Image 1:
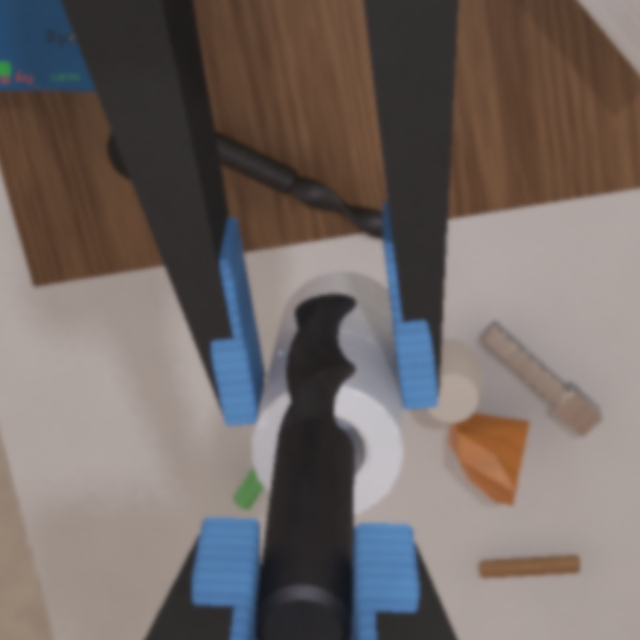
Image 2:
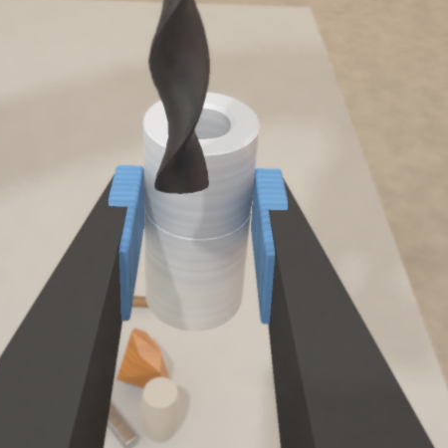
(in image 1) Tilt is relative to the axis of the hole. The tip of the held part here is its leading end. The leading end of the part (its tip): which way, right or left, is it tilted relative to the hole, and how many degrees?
Left, 2°
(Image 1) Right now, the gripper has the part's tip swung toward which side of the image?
Left
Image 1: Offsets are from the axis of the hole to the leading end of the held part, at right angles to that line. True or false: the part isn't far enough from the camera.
True
